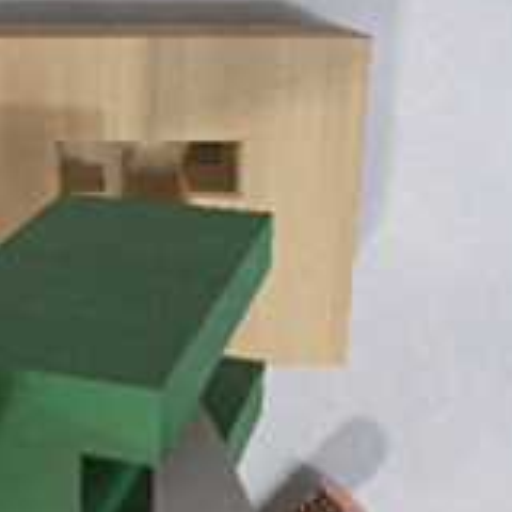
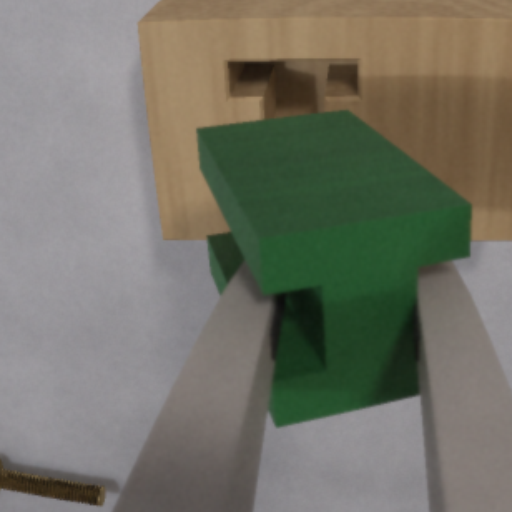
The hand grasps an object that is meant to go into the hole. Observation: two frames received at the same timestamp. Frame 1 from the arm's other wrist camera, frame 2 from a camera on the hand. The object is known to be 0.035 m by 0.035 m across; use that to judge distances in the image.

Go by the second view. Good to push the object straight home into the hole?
No. Tilt the object's rear end 18° to the left and 11° further from the camera, pivoting on its leading end. Shift the object 1.1 mm further from the camera. Then slide it straight in.
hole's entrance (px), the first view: (148, 229)
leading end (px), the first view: (163, 302)
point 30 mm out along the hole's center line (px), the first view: (157, 270)
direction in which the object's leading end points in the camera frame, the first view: [0.34, -0.39, 0.85]
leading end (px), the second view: (277, 191)
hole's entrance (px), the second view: (294, 123)
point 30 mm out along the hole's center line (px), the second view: (284, 168)
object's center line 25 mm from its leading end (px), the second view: (308, 233)
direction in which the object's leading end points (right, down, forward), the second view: [-0.34, -0.35, 0.87]
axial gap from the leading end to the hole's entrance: 45.0 mm
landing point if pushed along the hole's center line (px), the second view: (294, 119)
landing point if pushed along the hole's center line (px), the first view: (148, 235)
